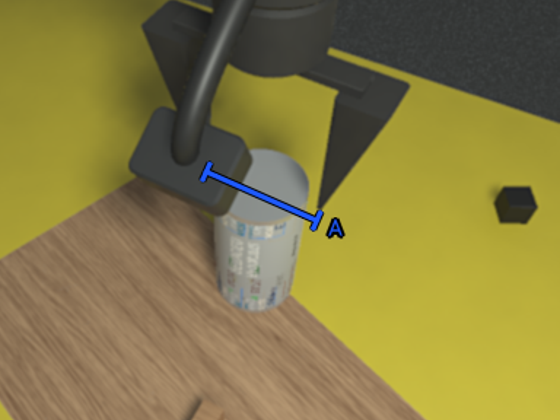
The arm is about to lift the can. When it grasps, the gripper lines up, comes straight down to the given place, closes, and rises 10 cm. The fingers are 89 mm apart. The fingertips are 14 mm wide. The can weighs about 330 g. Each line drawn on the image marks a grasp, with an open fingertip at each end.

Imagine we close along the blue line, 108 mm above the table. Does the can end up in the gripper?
Yes.
